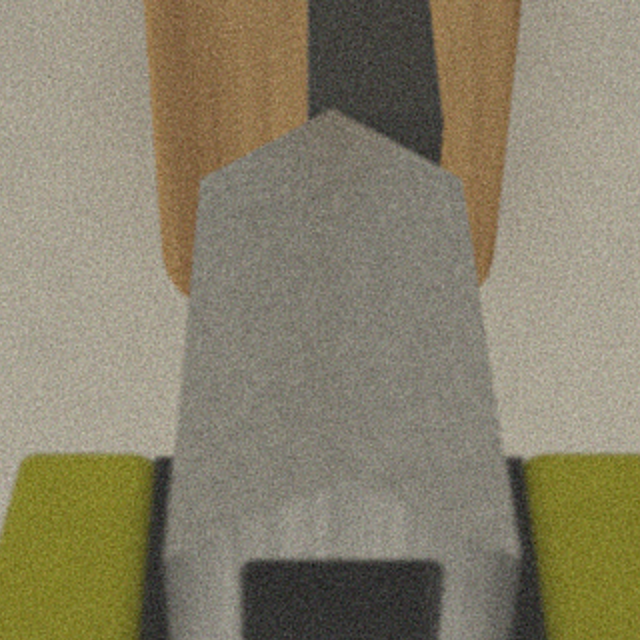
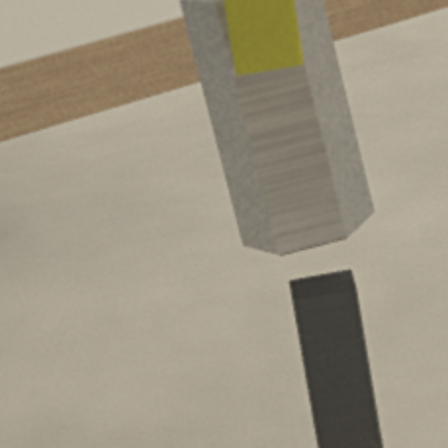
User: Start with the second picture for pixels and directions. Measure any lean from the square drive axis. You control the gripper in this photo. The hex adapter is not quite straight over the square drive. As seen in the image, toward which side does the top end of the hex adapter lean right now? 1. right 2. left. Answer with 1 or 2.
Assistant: 2
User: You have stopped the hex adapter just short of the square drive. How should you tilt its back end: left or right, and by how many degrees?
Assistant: Right, 4°
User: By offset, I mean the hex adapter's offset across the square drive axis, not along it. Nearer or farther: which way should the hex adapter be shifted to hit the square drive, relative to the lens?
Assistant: Farther
